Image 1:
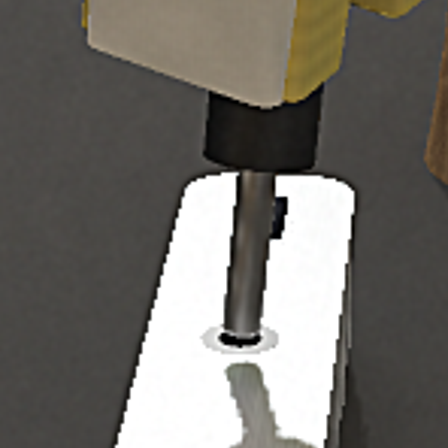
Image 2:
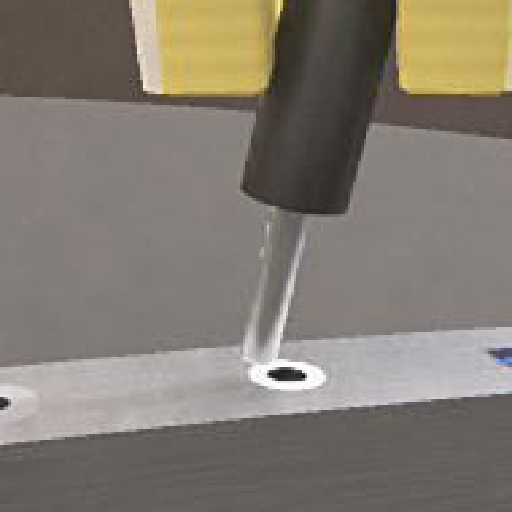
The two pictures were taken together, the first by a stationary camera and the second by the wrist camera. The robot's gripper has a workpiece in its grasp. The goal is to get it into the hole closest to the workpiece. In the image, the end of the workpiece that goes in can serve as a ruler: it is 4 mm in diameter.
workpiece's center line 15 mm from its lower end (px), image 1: x=255, y=188
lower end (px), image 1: x=240, y=333
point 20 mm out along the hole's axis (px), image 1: x=242, y=154
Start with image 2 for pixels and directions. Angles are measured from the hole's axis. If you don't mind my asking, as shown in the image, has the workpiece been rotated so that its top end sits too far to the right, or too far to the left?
Its top end sits 9° too far to the right.
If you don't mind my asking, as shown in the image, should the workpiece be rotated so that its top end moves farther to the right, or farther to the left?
Its top end should move 9° farther to the left.
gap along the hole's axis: 2.3 mm
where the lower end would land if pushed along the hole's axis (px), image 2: x=255, y=379
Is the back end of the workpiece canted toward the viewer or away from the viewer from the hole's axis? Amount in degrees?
1° toward
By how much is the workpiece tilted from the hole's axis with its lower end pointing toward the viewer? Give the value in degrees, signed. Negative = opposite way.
-1
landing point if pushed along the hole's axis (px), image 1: x=240, y=354
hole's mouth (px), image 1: x=240, y=338
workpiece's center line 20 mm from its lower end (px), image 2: x=298, y=178
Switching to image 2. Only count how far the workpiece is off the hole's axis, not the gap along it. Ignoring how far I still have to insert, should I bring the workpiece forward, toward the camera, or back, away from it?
I should bring it back.
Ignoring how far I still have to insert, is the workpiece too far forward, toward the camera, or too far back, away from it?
It's too far forward.
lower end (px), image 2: x=256, y=359
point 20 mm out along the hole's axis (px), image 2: x=298, y=194
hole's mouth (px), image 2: x=286, y=375
